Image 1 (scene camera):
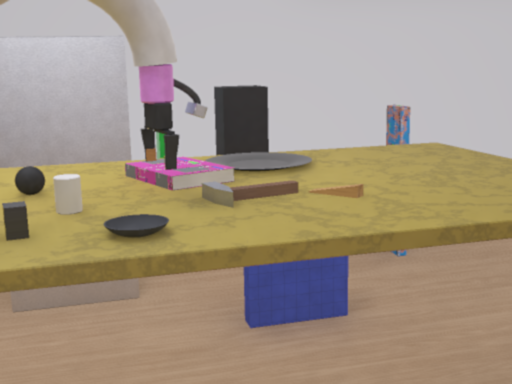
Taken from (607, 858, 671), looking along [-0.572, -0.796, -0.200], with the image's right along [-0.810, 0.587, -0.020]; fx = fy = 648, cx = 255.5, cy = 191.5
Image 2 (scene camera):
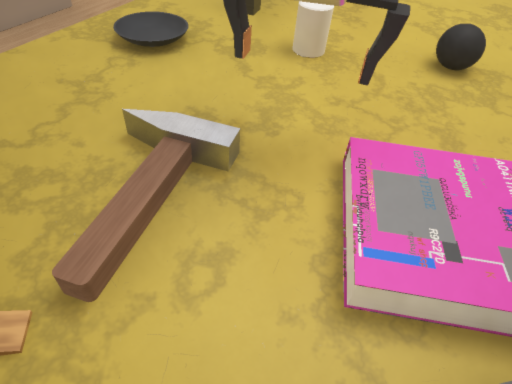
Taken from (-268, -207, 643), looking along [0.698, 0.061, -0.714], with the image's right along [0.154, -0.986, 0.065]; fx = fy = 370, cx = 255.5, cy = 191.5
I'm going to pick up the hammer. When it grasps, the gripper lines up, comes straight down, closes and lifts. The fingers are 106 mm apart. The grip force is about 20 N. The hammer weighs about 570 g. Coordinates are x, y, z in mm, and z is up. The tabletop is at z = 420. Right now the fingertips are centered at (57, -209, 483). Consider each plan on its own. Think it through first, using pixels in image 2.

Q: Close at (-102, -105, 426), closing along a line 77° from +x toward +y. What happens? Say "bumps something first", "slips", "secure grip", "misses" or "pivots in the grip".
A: Open fingertips: (78, 195) and (199, 241)
Their height above the table: 6 mm
Way in: clear.
The fingers overlap it by 15 mm from their tips.
Width at the pads: 27 mm
Once gripped, the pads press on it about 5° from head-on.
Weight: about 570 g
Center of mass: (185, 142), 86 mm horizontally from the middle of where it's gripped
That's more twist than the pads can resist.
Answer: pivots in the grip

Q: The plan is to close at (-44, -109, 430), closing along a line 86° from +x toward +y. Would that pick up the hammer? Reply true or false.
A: Open fingertips: (108, 152) and (226, 176)
Their height above the table: 10 mm
Way in: clear.
The fingers overlap it by 11 mm from their tips.
Width at the pads: 26 mm
Once gripped, the pads press on it head-on.
Weight: about 570 g
Center of mass: (185, 142), 28 mm horizontally from the middle of where it's gripped
The pads can hold that.
Answer: true

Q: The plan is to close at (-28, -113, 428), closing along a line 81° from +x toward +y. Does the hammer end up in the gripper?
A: Open fingertips: (123, 140) and (233, 169)
Their height above the table: 8 mm
Way in: clear.
The fingers overlap it by 20 mm from their tips.
Width at the pads: 78 mm
Once gripped, the pads press on it about 5° from head-on.
Weight: about 570 g
Center of mass: (185, 142), 8 mm horizontally from the middle of where it's gripped
The pads can hold that.
Answer: Yes

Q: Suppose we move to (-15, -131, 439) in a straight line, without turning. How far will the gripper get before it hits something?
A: Path of the gripper's tip: (301, 66) to (200, 138)
Height above the table: 63 mm to 19 mm
After 93 mm, a finger hits the hammer at (164, 111).
Answer: About 93 mm
